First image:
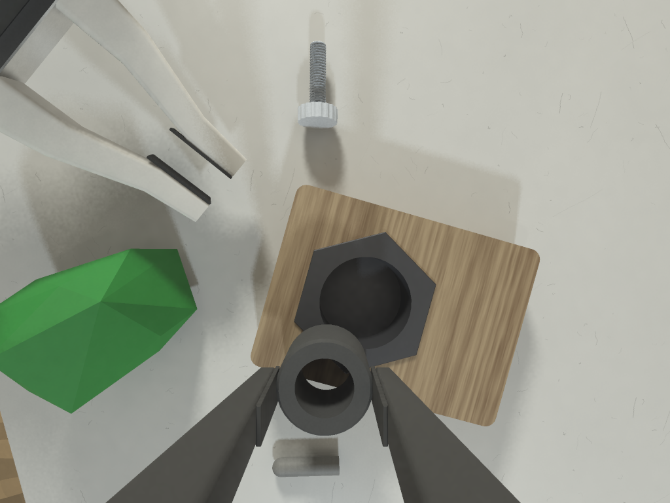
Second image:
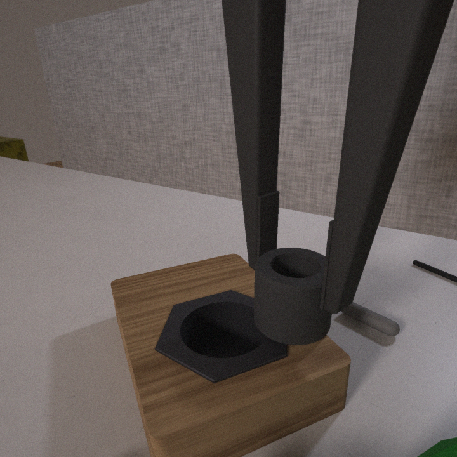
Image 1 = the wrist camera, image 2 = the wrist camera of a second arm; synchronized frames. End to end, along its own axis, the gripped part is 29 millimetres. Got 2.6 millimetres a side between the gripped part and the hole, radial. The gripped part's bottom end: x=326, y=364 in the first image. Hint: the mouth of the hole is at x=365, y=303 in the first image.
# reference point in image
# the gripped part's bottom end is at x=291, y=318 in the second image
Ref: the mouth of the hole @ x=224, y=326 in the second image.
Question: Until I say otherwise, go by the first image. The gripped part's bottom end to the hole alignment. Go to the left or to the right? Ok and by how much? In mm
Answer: Right, 18 mm
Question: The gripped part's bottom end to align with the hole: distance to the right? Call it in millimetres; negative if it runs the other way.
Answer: 18
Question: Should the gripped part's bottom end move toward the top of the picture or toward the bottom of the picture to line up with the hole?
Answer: Up
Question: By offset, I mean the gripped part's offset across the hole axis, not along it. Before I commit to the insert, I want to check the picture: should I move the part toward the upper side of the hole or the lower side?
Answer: Move it toward the upper side in the picture.
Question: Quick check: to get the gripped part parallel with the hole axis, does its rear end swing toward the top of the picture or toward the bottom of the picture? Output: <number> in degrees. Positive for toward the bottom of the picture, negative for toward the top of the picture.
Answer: 0.6
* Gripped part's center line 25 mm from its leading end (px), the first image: x=324, y=384
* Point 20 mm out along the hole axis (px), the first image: x=371, y=310
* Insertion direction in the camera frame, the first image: [-0.04, -0.01, 1.00]
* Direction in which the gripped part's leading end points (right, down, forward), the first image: [0.00, 0.00, 1.00]
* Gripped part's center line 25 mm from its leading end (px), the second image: x=294, y=273
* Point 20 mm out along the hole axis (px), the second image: x=222, y=289
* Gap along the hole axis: 1 mm
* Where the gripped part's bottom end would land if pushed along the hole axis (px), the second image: x=291, y=320
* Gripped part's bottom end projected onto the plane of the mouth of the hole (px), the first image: x=326, y=364
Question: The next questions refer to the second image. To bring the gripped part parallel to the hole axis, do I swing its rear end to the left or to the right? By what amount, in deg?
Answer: Left, 1.1°
